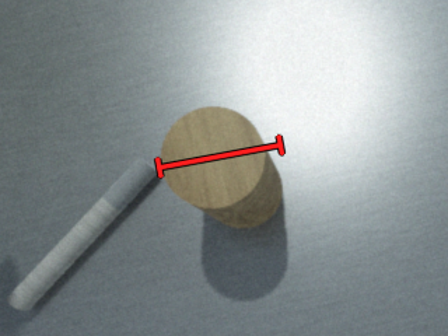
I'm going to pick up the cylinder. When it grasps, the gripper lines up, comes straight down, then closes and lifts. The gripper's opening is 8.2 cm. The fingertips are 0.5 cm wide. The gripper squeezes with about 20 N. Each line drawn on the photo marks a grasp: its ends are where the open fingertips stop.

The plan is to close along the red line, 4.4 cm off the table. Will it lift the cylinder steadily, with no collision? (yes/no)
yes
